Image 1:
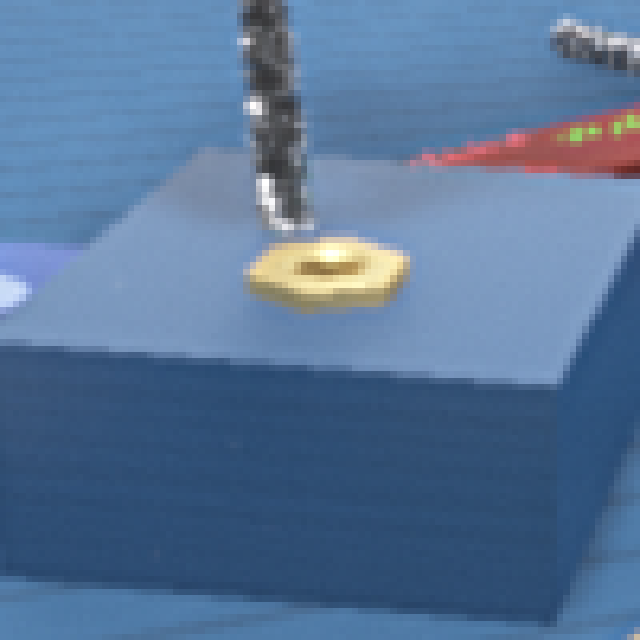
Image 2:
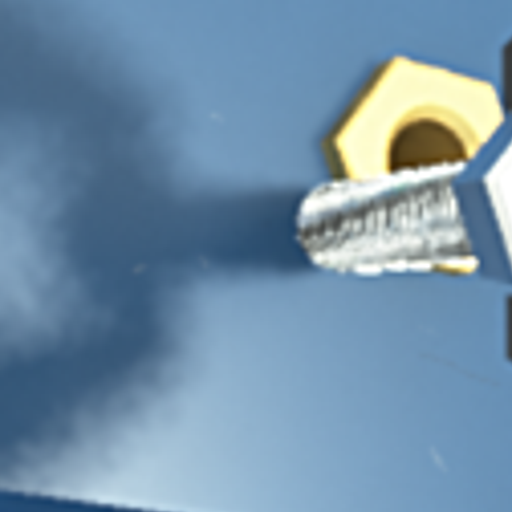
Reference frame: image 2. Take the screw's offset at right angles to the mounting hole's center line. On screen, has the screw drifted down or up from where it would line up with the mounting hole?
Down
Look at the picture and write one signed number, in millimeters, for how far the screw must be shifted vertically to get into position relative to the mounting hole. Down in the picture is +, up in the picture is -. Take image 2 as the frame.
-3 mm
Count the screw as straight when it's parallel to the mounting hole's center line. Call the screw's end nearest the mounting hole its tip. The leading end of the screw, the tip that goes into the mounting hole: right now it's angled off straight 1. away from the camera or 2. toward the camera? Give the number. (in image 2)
1
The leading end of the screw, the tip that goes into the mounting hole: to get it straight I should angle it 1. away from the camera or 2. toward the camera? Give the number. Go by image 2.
2
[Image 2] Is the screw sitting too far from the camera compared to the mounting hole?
No
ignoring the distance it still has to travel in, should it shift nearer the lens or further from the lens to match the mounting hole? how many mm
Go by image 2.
further from the lens, 13 mm
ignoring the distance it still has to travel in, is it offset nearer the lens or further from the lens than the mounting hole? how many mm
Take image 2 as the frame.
nearer the lens, 13 mm
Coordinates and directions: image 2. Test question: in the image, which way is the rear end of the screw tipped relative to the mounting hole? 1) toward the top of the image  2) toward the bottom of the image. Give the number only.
2
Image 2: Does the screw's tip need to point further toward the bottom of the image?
Yes
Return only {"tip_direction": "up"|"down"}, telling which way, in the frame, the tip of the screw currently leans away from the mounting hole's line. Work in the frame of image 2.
{"tip_direction": "up"}
